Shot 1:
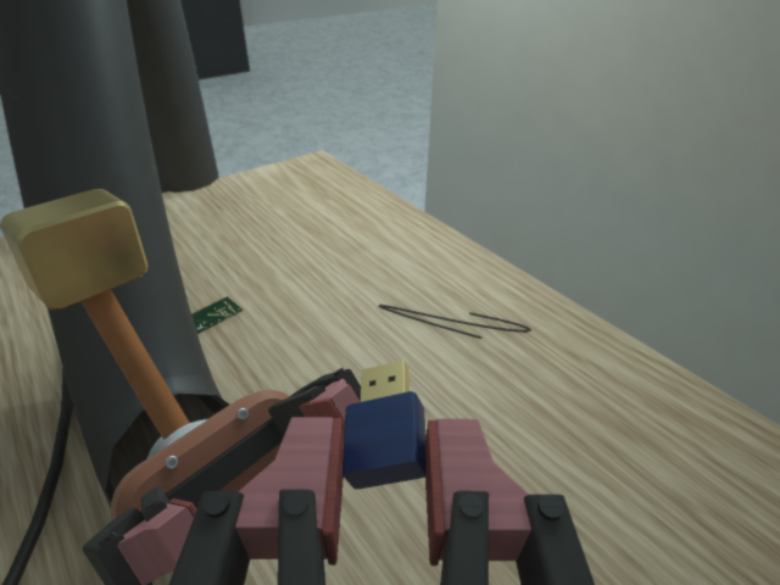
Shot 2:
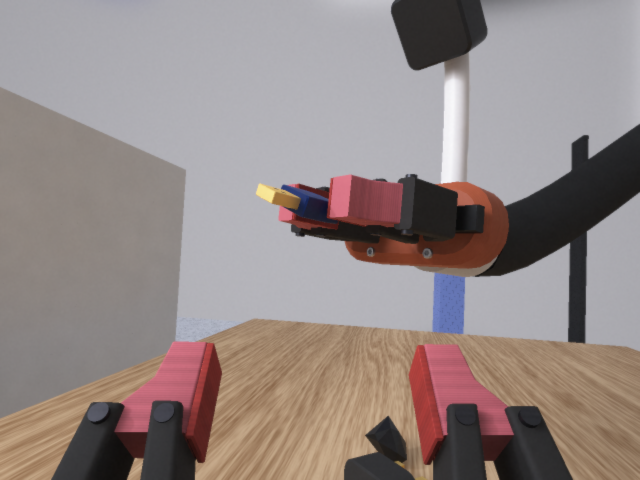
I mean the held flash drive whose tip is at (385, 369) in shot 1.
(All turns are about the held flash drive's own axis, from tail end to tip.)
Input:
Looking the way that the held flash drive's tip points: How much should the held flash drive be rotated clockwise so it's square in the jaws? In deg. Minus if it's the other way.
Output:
21

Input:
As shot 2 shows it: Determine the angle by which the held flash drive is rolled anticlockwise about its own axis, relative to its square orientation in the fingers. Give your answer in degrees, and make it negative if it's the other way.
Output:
-21

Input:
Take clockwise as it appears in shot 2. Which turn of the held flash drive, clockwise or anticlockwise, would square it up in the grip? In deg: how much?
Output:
21° anticlockwise

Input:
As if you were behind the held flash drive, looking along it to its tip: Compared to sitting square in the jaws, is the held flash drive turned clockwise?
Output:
no
